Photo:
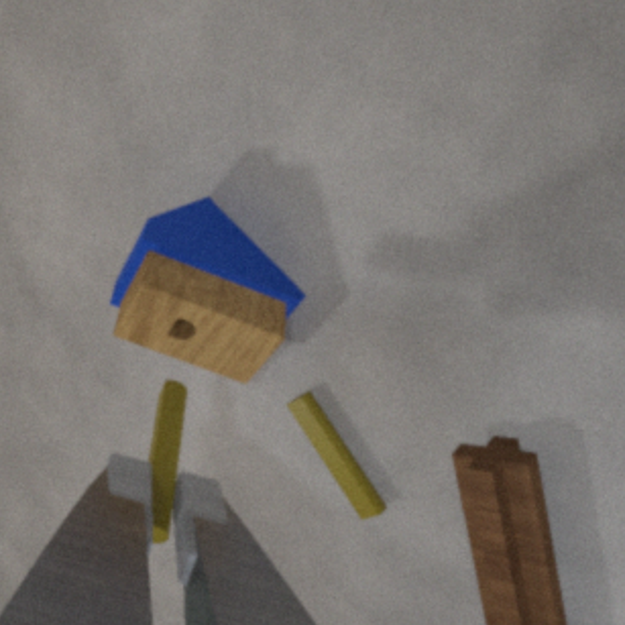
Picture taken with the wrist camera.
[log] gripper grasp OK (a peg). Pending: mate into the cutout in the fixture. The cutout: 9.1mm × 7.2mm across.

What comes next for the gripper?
Turn the peg 7 degrees clockwise, as seen from its rear end. Then push it straight in.

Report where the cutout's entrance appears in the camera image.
(180, 329)

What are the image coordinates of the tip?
(171, 389)

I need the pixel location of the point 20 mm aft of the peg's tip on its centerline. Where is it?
(161, 453)

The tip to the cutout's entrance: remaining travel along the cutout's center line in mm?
22.2 mm

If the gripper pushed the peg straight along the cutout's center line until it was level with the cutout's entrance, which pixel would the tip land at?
(180, 329)

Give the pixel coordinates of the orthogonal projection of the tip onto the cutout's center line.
(171, 389)
